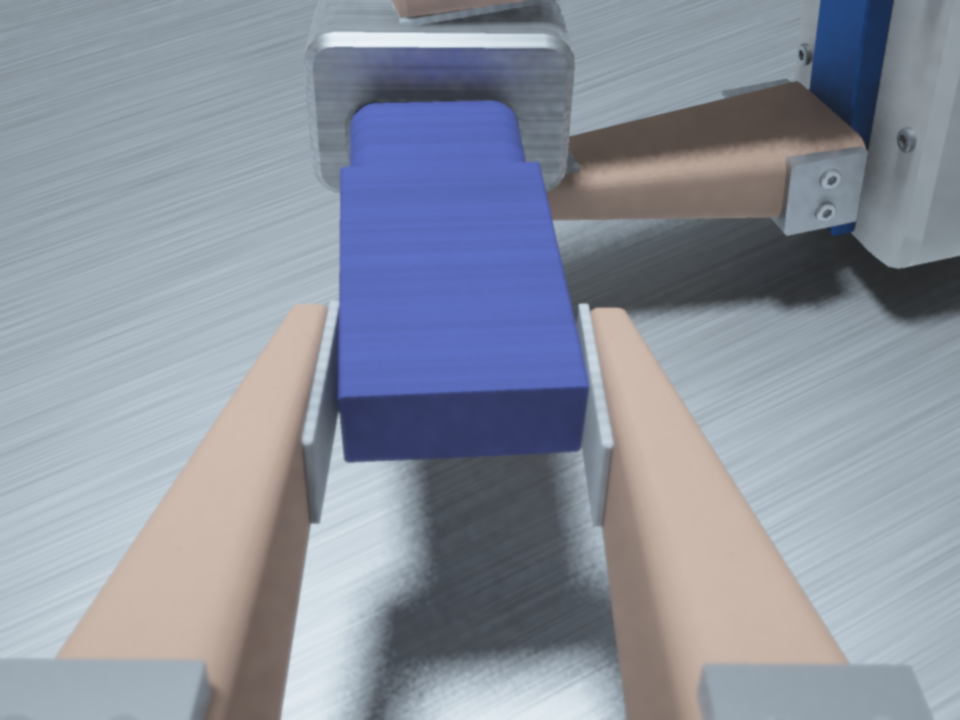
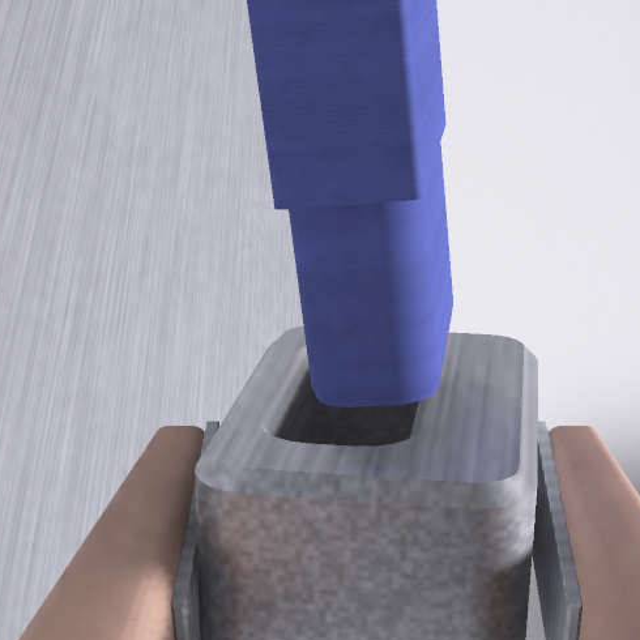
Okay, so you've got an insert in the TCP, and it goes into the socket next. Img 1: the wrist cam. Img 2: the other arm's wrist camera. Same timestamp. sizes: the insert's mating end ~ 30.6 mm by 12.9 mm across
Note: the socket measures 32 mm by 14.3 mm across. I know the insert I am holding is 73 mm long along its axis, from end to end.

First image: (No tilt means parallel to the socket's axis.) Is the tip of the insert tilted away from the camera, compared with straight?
No
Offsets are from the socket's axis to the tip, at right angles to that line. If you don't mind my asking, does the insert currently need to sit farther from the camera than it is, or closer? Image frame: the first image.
farther
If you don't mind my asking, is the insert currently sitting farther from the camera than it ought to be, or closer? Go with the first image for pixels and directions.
closer
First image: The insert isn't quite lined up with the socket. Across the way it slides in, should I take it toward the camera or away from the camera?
away
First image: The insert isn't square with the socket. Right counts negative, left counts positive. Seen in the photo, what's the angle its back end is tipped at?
-3.0°
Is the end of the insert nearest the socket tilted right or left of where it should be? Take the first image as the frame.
left
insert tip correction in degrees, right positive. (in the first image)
3.0
